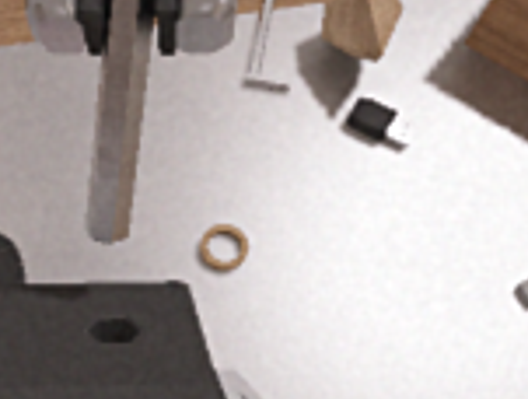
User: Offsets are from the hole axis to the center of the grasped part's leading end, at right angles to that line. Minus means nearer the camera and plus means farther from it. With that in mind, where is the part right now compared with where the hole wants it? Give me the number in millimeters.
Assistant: +8.3 mm
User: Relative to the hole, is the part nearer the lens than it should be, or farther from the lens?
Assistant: Farther
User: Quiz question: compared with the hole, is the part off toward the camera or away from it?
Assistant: Away from it
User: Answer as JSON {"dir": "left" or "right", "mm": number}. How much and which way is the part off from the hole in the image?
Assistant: {"dir": "left", "mm": 1.2}
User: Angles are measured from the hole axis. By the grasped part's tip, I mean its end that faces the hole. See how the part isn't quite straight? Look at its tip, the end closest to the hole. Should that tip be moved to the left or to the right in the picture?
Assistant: Right
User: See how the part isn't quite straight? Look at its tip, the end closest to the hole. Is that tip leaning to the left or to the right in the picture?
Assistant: Left
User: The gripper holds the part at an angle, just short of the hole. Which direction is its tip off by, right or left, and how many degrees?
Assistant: Left, 5.0 degrees
